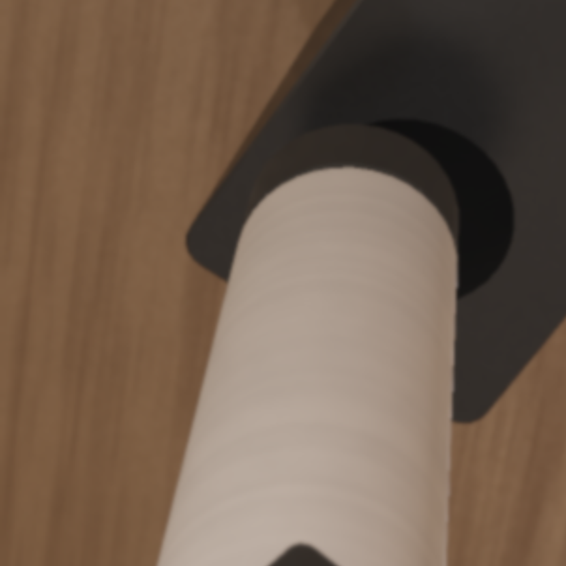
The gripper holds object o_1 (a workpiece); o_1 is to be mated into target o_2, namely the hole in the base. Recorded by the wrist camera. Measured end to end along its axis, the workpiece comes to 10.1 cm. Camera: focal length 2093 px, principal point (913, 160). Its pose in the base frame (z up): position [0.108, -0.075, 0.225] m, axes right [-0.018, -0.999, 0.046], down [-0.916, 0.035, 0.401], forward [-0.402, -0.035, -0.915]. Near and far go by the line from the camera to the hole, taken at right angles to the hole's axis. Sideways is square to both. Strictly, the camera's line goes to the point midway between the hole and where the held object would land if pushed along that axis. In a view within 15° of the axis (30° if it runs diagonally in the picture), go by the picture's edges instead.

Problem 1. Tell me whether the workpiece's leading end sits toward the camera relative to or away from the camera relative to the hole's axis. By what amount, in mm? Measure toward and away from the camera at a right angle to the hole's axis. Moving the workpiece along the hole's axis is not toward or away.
toward, 1.8 mm
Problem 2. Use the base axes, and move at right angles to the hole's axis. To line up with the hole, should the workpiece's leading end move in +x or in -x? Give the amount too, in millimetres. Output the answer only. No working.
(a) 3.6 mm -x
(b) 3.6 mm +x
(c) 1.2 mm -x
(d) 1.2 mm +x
a
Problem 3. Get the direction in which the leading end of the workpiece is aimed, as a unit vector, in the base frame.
[0.01, 0.13, -0.99]
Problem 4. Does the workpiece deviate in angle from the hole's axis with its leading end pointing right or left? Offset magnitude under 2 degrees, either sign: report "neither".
left
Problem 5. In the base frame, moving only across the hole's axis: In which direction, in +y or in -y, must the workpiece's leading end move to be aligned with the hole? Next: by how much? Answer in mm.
-y, 3.1 mm
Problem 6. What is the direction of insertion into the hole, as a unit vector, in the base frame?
[0.00, 0.00, -1.00]
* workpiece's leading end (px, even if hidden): (355, 213)
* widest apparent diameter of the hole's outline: 212 px
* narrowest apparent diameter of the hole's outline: 185 px
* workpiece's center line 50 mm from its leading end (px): (308, 540)
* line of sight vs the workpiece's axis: 25 degrees
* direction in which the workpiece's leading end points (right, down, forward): [-0.18, -0.40, 0.90]
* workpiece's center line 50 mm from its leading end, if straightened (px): (200, 543)
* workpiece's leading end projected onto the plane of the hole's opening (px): (370, 179)
